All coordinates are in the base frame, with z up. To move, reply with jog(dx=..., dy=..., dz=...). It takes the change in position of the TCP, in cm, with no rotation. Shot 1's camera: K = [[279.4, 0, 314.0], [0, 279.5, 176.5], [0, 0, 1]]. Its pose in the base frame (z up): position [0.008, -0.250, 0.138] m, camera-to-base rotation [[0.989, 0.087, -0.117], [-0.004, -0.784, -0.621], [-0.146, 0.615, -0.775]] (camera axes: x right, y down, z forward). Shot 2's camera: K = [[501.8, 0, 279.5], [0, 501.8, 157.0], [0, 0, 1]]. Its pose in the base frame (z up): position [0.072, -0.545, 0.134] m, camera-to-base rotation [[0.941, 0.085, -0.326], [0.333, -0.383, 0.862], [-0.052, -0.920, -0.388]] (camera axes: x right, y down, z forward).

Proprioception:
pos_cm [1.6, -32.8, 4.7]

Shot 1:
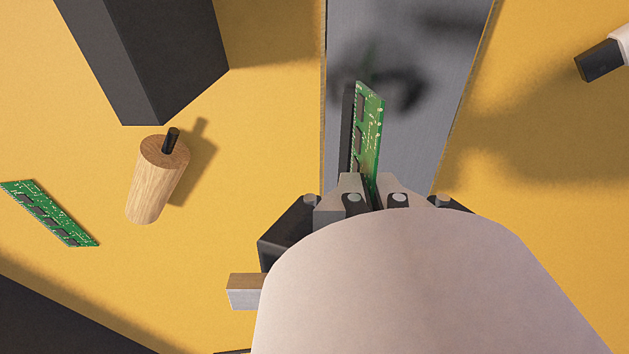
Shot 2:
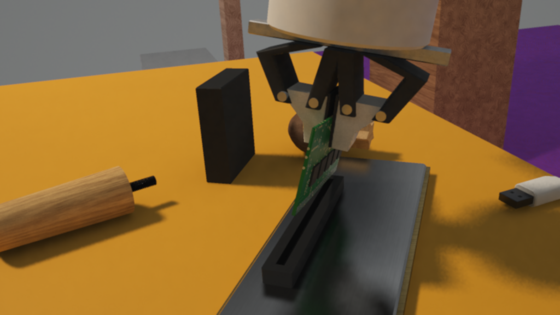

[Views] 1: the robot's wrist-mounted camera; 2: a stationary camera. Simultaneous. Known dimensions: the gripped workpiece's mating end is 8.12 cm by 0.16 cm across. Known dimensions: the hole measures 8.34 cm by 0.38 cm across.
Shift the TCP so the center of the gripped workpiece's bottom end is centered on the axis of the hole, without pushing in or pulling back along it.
jog(dx=-0.1, dy=-1.3, dz=0.0)
